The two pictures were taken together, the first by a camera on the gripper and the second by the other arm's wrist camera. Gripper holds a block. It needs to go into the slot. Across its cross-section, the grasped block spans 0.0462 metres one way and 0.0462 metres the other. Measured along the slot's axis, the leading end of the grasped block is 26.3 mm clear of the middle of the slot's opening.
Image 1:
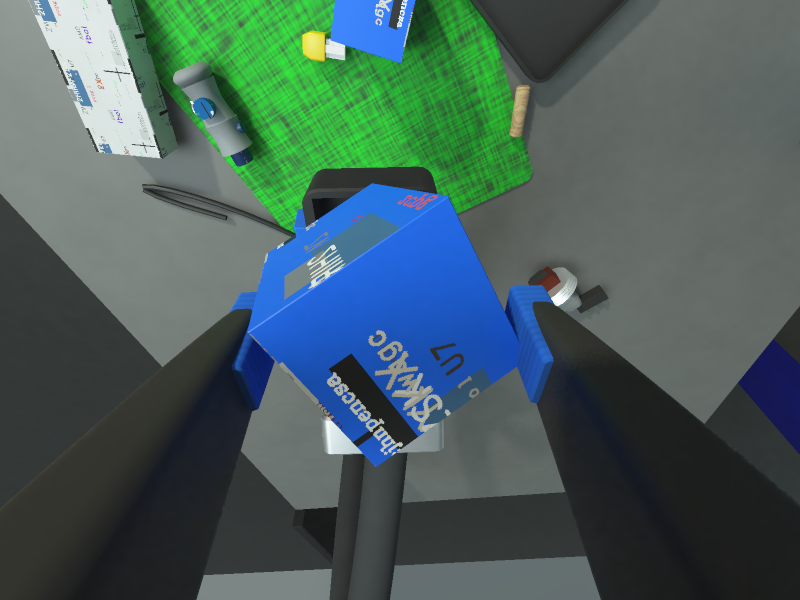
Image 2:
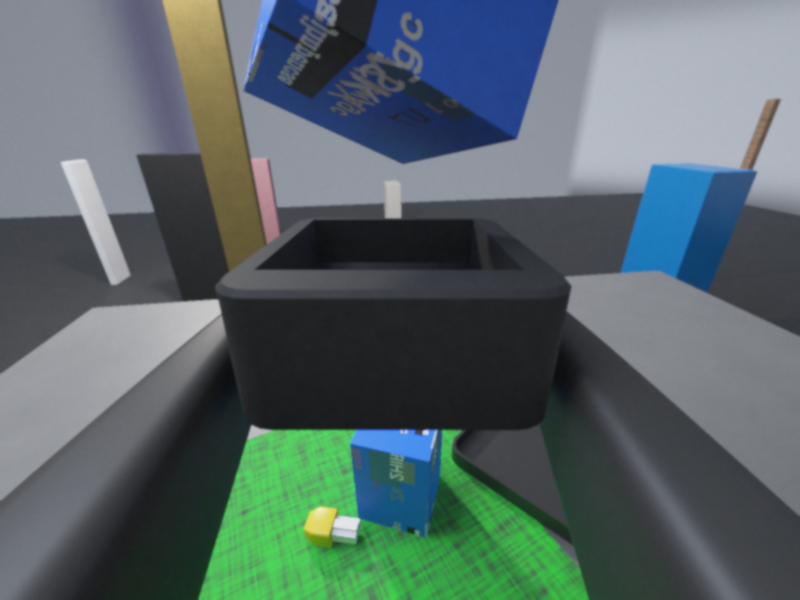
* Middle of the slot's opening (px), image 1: (371, 246)
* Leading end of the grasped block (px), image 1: (354, 268)
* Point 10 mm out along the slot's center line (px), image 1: (370, 258)
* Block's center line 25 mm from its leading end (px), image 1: (367, 287)
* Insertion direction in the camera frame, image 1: [-0.02, -0.63, 0.78]
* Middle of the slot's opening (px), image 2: (391, 238)
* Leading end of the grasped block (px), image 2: (366, 113)
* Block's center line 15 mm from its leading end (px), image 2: (384, 42)
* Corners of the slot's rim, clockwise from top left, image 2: (253, 270), (313, 219), (473, 219), (524, 270)
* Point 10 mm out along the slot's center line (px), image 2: (391, 194)
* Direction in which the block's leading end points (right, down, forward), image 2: [-0.27, 0.96, 0.11]
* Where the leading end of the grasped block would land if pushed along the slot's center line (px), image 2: (370, 233)
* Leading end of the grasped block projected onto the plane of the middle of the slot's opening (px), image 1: (358, 236)
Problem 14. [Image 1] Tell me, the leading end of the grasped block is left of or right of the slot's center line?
Left
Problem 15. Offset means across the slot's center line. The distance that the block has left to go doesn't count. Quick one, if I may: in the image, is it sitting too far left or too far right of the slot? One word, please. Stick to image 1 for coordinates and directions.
left
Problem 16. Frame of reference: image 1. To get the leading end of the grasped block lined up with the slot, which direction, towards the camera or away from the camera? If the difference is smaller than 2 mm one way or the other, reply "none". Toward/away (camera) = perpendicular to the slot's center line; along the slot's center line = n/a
Away
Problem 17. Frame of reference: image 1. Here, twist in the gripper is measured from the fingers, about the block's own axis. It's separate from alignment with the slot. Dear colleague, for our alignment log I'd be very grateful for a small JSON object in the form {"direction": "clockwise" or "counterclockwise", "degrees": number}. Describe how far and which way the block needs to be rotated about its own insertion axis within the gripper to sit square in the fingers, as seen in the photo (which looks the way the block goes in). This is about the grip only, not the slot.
{"direction": "clockwise", "degrees": 30}
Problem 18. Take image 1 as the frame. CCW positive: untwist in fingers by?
-30°
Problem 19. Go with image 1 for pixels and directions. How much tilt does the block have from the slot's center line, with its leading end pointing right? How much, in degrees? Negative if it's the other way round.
-12
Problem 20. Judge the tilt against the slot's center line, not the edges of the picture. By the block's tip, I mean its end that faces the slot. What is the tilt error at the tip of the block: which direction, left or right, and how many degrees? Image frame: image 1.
Left, 12°
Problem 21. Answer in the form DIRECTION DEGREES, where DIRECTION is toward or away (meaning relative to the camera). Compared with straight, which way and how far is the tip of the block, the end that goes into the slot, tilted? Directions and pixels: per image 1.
away 20
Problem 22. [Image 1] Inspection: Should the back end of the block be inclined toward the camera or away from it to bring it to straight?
The back end should be inclined 20° away from the camera.
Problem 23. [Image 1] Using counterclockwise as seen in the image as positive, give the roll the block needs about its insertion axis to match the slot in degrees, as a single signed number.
-27
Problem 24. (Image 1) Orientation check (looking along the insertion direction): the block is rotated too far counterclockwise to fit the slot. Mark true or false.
True
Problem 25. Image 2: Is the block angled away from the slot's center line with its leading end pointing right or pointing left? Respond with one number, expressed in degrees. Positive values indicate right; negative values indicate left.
-17
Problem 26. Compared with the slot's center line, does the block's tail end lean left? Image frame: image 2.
No
